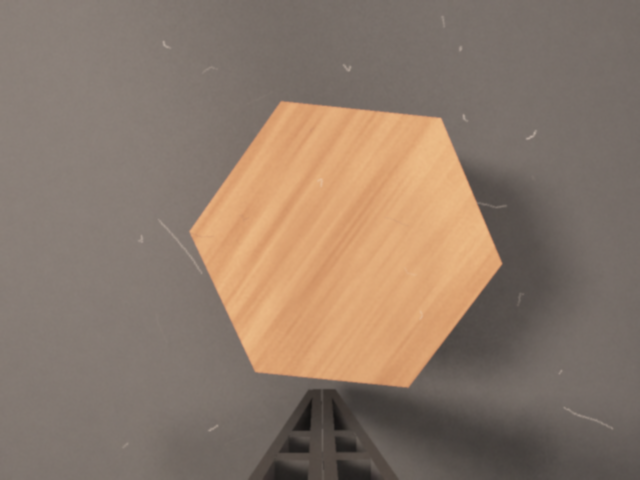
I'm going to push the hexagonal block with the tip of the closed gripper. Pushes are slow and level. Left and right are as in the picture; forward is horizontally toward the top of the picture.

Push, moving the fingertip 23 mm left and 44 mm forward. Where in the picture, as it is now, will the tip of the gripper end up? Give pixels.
(243, 254)

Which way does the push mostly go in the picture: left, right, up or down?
up

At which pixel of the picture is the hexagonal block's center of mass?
(341, 241)

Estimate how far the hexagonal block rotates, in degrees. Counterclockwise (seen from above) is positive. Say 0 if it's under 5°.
-36

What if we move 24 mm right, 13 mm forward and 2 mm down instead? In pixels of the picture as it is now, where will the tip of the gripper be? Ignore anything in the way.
(402, 355)

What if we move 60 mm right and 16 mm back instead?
(522, 455)
